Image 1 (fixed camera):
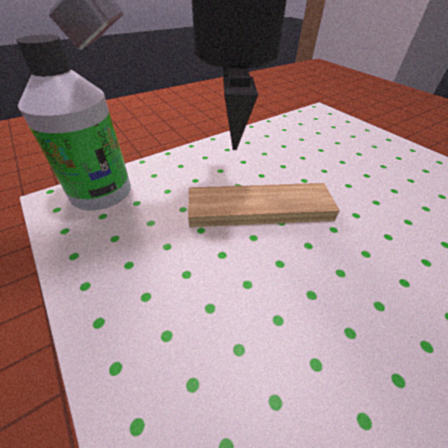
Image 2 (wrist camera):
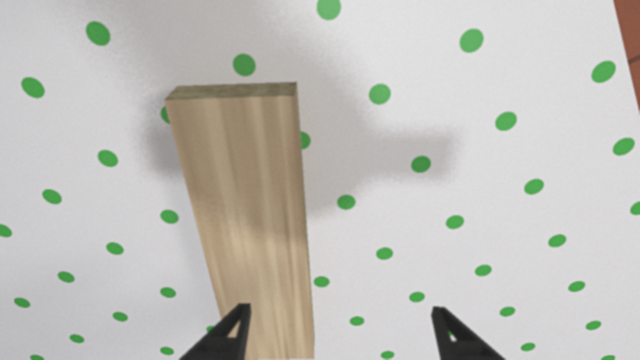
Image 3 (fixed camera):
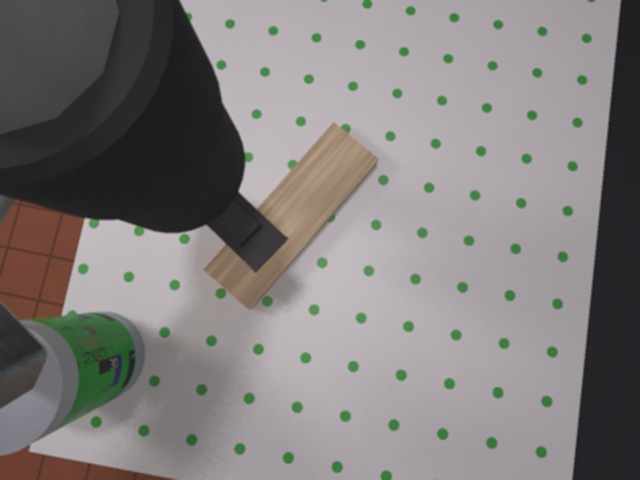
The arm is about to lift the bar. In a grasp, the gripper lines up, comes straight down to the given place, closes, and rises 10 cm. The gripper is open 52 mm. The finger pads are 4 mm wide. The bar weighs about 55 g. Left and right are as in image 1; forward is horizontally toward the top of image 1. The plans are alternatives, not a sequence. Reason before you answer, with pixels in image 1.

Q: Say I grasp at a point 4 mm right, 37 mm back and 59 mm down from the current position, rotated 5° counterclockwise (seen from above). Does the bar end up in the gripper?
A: Open fingertips: (231, 191) and (239, 225)
Their height above the table: 6 mm
Way in: clear.
The fingers overlap it by 9 mm from their tips.
Width at the pads: 44 mm
Once gripped, the pads press on it head-on.
Weight: about 55 g
Center of mass: (260, 203), 26 mm horizontally from the middle of where it's gripped
The pads can hold that.
Answer: Yes

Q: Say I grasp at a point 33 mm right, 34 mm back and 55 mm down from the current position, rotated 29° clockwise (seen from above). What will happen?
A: Open fingertips: (254, 217) and (273, 188)
Their height above the table: 10 mm
Way in: a finger hits the bar at (273, 184).
Answer: A finger hits the bar on the way in.

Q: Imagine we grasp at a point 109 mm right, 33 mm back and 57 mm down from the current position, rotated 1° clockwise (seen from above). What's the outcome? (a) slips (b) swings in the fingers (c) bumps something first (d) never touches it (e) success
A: Open fingertips: (330, 188) and (346, 221)
Their height above the table: 8 mm
Way in: clear.
Between the pads: nothing. They close 3 mm to the side of it.
Answer: d

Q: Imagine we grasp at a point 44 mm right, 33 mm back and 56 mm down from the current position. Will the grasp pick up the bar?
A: Open fingertips: (270, 186) and (278, 220)
Their height above the table: 9 mm
Way in: clear.
The fingers overlap it by 5 mm from their tips.
Width at the pads: 44 mm
Once gripped, the pads press on it head-on.
Weight: about 55 g
Center of mass: (260, 203), 14 mm horizontally from the middle of where it's gripped
The pads can hold that.
Answer: Yes

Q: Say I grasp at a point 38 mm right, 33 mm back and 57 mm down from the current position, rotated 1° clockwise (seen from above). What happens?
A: Open fingertips: (265, 187) and (272, 221)
Their height above the table: 8 mm
Way in: clear.
The fingers overlap it by 7 mm from their tips.
Width at the pads: 44 mm
Once gripped, the pads press on it head-on.
Weight: about 55 g
Center of mass: (260, 203), 9 mm horizontally from the middle of where it's gripped
The pads can hold that.
Answer: It's held firmly, and lifts cleanly.
